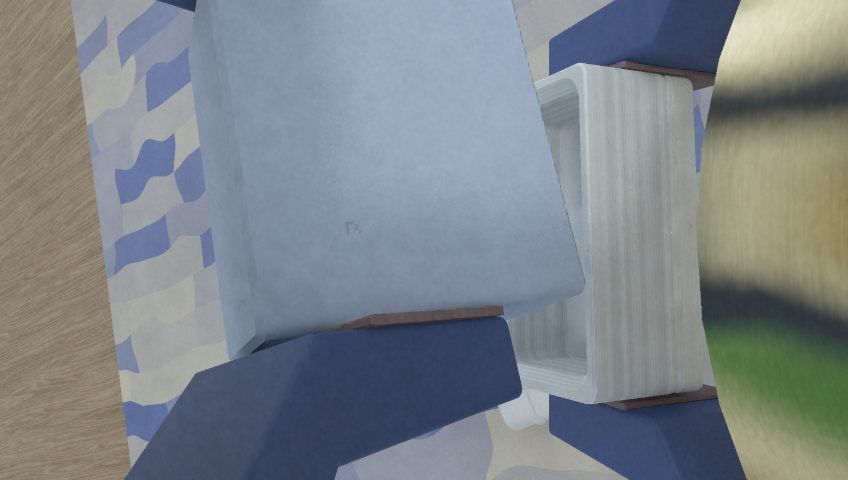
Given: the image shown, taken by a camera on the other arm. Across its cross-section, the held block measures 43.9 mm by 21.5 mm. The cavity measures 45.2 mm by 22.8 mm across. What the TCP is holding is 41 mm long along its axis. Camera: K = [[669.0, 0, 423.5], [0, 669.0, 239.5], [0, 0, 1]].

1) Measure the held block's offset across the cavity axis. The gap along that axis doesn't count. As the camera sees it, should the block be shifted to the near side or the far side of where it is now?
the far side
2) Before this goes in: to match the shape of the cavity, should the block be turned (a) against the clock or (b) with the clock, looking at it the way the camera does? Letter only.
b
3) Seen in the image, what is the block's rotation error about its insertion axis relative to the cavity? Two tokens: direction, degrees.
anticlockwise 13.8
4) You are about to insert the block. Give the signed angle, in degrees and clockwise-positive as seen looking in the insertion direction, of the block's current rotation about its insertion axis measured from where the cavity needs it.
-13.8°
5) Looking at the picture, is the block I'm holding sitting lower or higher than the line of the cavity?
higher
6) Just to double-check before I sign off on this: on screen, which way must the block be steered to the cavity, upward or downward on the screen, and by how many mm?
Downward, 11.9 mm
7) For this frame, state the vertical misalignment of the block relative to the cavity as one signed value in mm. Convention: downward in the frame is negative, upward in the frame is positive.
+11.9 mm
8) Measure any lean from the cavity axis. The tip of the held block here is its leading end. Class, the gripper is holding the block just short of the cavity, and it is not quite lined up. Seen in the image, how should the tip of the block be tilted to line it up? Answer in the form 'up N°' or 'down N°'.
down 5.0°
